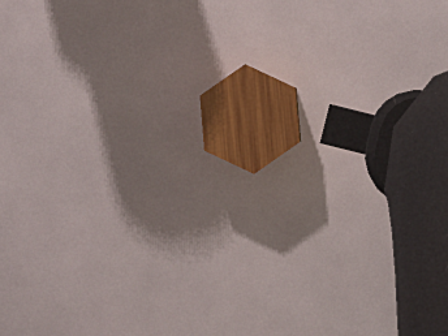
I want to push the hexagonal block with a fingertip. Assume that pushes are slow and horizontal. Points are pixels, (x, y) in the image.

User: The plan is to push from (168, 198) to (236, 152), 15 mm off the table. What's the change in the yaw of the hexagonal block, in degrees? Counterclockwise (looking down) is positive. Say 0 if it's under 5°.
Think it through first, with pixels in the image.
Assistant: In the image, it goes mostly right.
The center of mass is at (251, 118).
The push's line passes below the center of mass.
Pushing right, below the center of mass, turns it counterclockwise.
Answer: 12
